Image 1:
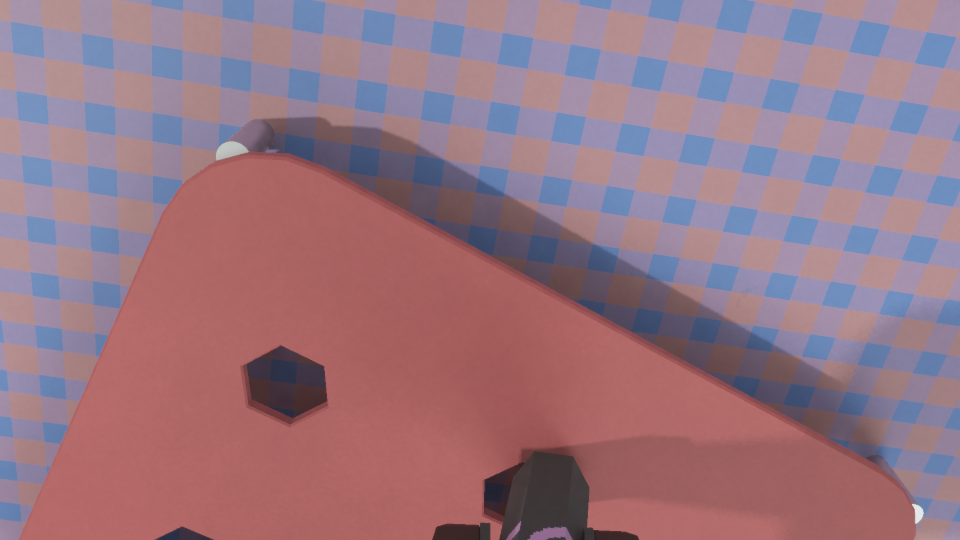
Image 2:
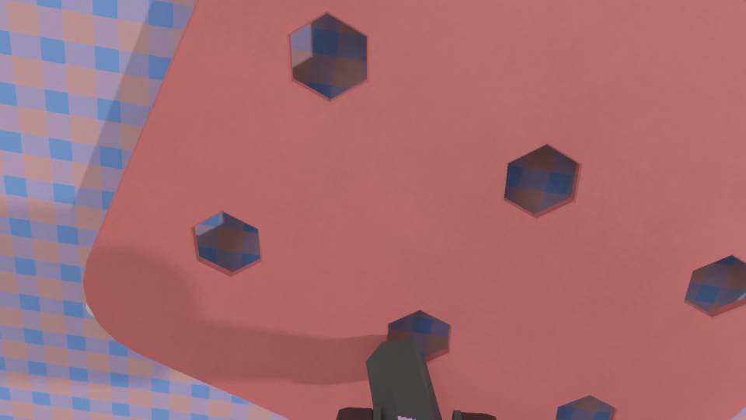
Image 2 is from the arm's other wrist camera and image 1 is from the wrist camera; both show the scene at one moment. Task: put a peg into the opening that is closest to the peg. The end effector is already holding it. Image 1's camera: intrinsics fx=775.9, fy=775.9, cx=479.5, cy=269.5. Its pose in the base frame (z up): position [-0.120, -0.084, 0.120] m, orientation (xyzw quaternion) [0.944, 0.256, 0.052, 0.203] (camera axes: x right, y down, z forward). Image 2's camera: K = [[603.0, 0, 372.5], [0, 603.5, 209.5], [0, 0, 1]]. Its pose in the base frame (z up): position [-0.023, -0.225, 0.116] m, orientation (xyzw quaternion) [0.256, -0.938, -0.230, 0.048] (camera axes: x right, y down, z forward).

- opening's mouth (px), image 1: [521, 498]
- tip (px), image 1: [551, 482]
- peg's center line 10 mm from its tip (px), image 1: [545, 519]
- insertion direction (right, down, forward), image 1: [0.01, -0.41, 0.91]
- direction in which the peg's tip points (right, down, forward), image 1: [0.17, -0.31, 0.94]
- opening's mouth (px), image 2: [418, 339]
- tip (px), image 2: [395, 359]
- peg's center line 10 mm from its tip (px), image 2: [403, 397]
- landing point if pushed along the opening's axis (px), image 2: [395, 355]
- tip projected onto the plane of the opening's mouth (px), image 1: [550, 477]

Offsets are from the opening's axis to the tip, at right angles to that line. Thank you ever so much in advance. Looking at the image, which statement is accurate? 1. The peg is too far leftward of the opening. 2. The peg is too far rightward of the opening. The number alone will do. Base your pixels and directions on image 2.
1

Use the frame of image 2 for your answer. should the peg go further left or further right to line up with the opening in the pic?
further right

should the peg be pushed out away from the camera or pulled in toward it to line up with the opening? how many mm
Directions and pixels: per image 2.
pulled in toward the camera, 4.2 mm

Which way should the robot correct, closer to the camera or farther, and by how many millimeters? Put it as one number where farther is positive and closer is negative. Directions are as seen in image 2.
-4.2 mm

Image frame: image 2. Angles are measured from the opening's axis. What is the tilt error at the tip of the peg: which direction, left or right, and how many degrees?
Left, 9°

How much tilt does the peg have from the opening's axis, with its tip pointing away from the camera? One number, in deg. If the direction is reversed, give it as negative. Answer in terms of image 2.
-6
